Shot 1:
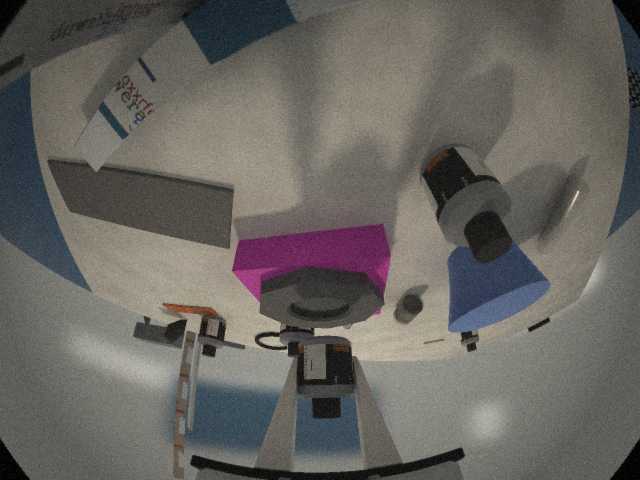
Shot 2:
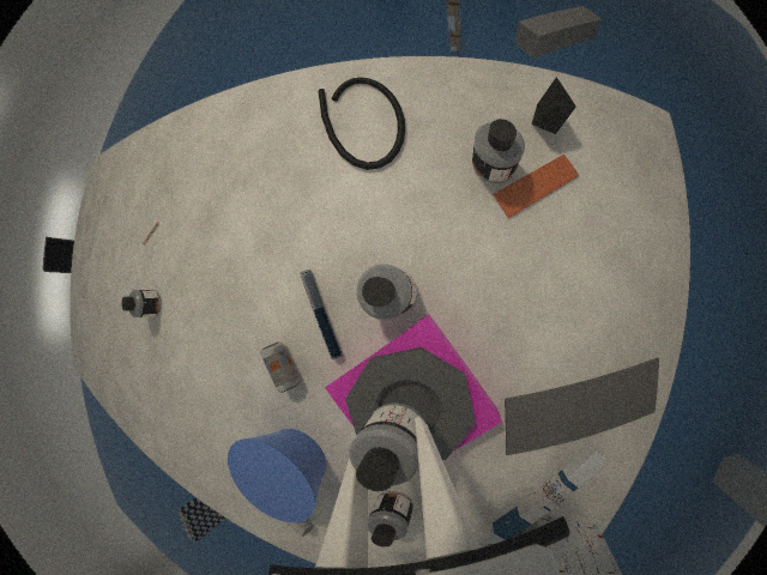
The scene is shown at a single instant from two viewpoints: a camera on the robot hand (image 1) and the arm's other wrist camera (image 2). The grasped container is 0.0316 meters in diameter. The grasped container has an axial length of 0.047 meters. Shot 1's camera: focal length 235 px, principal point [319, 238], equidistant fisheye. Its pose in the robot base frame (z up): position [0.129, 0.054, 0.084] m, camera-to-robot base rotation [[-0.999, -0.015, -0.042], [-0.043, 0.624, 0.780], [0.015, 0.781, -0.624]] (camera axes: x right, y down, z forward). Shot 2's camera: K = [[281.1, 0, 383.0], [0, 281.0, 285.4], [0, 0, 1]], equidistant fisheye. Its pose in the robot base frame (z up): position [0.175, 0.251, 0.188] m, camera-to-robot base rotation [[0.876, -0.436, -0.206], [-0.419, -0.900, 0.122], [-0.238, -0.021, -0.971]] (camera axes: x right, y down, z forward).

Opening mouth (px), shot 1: [319, 311]
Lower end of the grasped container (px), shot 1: [324, 341]
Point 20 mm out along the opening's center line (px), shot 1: [320, 341]
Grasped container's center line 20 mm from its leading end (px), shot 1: [325, 373]
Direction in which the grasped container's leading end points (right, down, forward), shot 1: [-0.02, -0.78, 0.62]
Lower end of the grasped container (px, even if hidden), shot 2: [397, 427]
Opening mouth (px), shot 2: [408, 412]
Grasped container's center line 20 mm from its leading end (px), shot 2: [389, 445]
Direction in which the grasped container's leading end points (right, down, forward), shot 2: [0.24, 0.02, 0.97]
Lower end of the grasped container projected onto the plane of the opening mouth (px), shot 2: [404, 413]
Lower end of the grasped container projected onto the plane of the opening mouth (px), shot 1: [324, 311]

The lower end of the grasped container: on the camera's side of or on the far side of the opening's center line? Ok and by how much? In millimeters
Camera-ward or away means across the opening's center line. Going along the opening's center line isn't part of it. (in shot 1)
0.3 mm to the far side

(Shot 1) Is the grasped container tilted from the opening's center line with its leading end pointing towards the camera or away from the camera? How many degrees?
0°

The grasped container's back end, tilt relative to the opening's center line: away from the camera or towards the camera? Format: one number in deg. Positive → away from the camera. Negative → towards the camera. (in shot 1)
0

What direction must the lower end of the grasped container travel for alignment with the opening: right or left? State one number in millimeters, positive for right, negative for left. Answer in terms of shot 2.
+2.0
